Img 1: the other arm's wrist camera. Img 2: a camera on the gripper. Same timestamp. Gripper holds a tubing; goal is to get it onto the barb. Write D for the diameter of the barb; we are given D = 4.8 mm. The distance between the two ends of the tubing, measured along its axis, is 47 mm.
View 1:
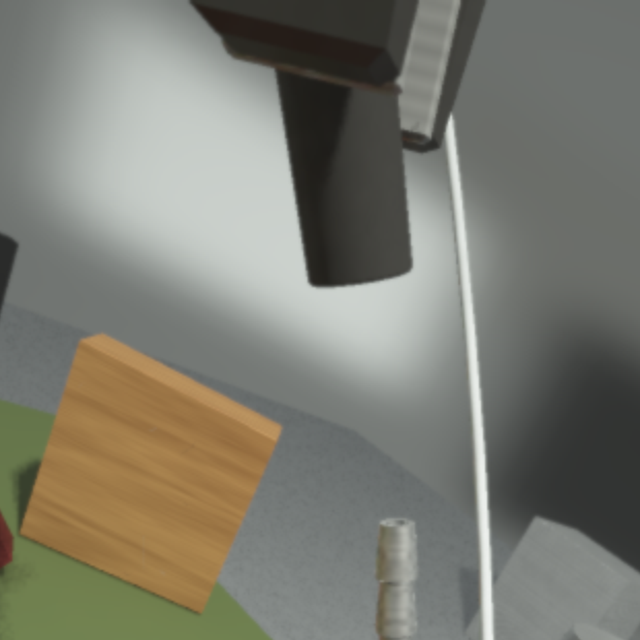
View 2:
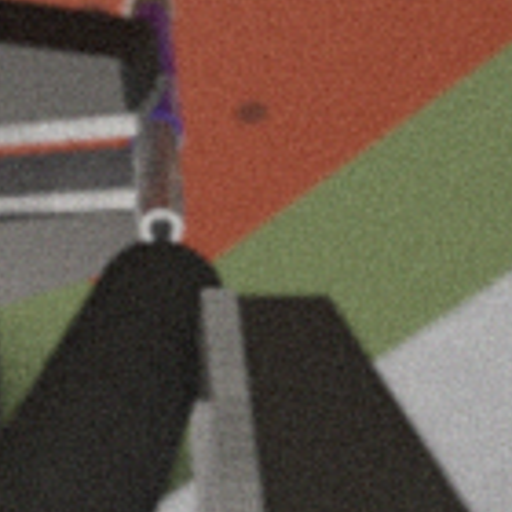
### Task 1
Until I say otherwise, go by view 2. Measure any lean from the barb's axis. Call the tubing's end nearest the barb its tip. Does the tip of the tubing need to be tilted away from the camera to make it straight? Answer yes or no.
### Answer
no
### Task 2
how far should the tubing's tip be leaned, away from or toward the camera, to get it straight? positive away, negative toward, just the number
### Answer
-6°
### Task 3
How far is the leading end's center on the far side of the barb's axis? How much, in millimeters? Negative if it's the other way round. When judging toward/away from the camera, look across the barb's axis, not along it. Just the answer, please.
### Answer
-3.7
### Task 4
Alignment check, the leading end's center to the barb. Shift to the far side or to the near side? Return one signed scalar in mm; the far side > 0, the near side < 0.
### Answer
+3.7
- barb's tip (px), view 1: [397, 522]
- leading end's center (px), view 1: [360, 277]
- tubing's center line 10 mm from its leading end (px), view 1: [345, 150]
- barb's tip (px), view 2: [161, 229]
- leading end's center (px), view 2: [161, 300]
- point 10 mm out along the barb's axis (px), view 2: [163, 273]
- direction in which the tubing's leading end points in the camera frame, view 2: [0.24, -0.37, 0.90]
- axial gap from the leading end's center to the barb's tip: 23.2 mm
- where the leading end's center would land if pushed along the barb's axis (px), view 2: [156, 191]
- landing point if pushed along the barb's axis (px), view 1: [362, 522]
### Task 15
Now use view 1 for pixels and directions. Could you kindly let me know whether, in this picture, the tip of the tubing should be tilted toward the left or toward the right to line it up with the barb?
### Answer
The tip should be tilted toward the left.
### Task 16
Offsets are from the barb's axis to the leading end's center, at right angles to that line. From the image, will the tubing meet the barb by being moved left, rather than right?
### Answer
No
